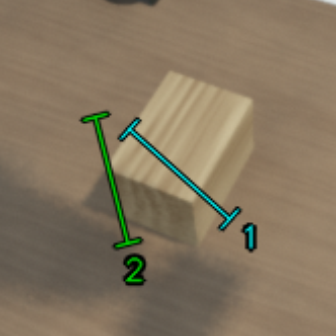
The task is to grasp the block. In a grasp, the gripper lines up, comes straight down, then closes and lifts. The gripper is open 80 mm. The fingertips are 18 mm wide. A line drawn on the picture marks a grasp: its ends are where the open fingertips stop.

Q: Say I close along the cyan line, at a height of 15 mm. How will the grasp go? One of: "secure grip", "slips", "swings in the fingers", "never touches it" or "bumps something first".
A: secure grip
